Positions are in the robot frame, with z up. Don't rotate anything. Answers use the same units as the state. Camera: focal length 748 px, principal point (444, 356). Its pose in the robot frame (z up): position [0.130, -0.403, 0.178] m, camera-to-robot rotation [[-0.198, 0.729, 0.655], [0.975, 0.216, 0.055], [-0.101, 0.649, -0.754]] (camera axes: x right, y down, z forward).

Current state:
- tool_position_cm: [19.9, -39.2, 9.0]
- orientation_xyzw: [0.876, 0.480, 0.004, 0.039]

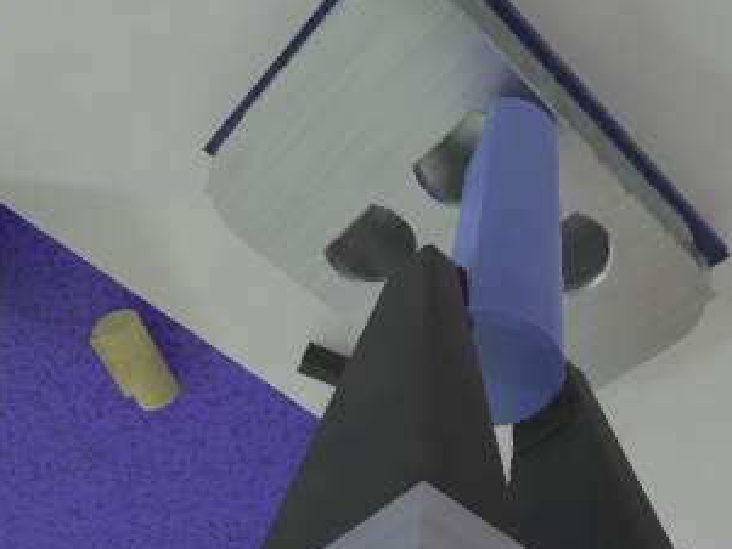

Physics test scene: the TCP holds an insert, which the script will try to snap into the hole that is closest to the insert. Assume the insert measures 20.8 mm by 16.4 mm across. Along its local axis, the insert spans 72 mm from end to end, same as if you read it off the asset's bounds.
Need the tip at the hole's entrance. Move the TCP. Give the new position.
[20.6, -39.9, 8.7]
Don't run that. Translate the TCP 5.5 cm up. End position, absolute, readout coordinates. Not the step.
[19.9, -39.2, 14.5]
